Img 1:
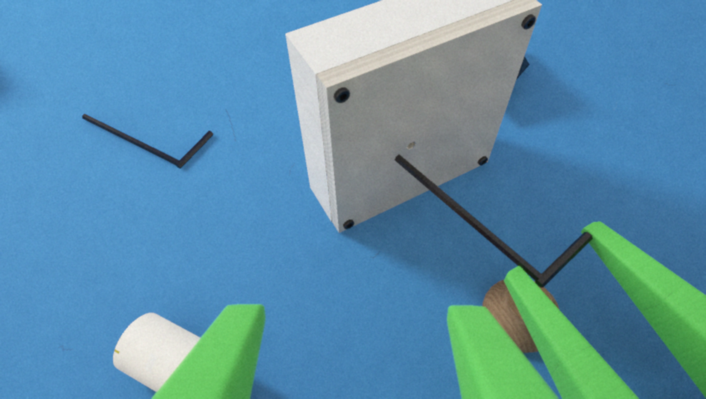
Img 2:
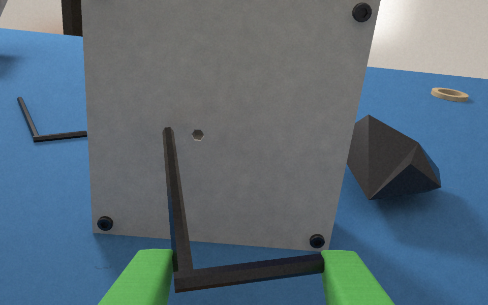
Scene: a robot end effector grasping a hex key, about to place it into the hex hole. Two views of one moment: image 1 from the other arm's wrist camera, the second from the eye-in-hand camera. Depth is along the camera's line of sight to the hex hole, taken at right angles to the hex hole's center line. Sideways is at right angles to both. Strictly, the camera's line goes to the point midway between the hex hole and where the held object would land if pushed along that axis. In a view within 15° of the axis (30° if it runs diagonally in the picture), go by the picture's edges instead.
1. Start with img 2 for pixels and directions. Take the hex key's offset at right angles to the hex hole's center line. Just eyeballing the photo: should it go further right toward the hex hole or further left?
It should go further right.

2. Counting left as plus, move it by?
-10 mm

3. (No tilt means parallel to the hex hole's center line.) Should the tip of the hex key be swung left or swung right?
It should be swung right.

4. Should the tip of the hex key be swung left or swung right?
It should be swung right.
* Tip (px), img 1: (397, 157)
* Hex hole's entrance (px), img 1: (411, 145)
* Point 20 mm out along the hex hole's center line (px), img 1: (435, 175)
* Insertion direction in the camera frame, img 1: [-0.48, -0.72, 0.50]
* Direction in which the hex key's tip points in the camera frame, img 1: [-0.64, -0.62, 0.44]
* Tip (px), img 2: (167, 131)
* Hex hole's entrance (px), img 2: (197, 135)
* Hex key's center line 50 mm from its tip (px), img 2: (175, 202)
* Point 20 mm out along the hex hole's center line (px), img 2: (191, 157)
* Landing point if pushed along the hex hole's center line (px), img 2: (169, 127)
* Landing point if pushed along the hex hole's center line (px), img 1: (392, 151)
